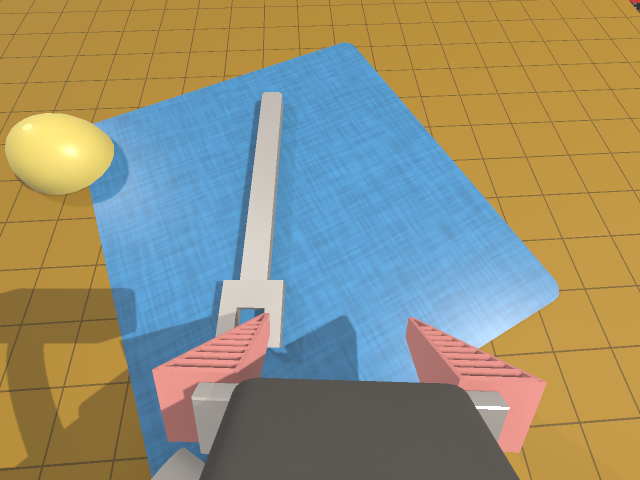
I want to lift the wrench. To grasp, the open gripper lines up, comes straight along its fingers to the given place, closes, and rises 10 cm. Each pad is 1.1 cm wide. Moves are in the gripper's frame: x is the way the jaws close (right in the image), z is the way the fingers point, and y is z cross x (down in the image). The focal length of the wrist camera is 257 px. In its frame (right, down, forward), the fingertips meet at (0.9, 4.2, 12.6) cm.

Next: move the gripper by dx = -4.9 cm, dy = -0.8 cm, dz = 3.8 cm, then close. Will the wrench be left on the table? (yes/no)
no
